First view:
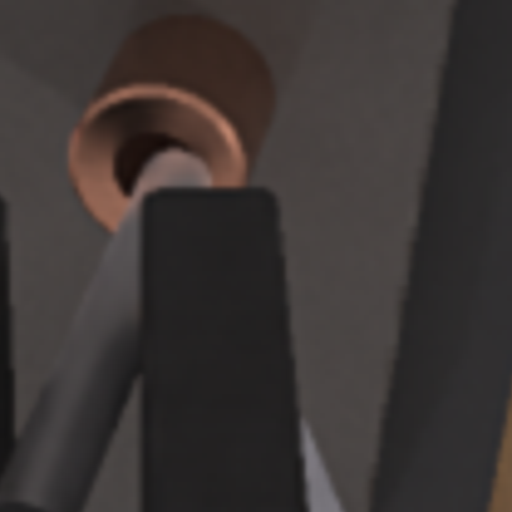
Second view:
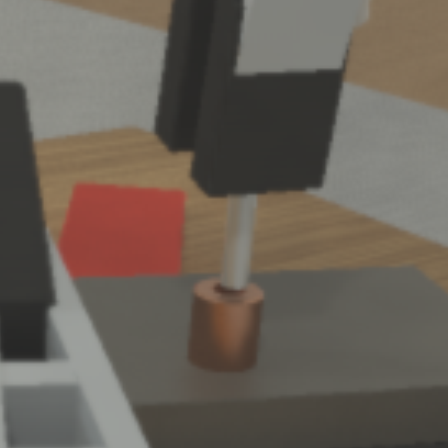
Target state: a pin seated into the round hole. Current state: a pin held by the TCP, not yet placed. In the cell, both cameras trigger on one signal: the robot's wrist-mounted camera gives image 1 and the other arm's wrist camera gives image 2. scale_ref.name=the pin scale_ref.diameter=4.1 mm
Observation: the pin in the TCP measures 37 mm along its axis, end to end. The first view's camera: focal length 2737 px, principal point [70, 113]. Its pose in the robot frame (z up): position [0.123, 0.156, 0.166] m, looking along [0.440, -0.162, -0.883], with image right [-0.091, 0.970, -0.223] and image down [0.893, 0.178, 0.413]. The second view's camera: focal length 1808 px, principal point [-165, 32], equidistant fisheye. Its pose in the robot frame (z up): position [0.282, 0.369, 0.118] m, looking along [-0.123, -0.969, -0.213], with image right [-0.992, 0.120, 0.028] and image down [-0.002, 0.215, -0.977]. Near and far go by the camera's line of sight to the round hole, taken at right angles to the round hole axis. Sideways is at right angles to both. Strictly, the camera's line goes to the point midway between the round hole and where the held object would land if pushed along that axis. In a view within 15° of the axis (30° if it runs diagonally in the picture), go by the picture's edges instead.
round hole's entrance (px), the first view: [155, 171]
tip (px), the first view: [177, 183]
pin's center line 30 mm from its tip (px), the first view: [55, 462]
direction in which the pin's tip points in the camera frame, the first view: [0.22, -0.41, 0.88]
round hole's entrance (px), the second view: [228, 289]
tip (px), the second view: [234, 284]
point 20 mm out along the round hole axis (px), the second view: [241, 156]
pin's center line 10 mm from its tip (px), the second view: [240, 218]
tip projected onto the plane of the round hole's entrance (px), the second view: [233, 292]
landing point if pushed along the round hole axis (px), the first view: [181, 172]

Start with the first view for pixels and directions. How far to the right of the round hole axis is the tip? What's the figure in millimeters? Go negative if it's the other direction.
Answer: 1.4

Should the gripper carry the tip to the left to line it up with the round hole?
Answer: yes

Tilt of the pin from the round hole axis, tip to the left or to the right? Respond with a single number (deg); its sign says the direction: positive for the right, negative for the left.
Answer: 0

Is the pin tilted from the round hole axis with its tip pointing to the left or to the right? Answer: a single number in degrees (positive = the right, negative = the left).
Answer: 0

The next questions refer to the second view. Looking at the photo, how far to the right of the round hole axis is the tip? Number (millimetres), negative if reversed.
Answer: 0.7

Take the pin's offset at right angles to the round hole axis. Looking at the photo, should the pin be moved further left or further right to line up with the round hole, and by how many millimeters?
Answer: Further left, 0.7 mm
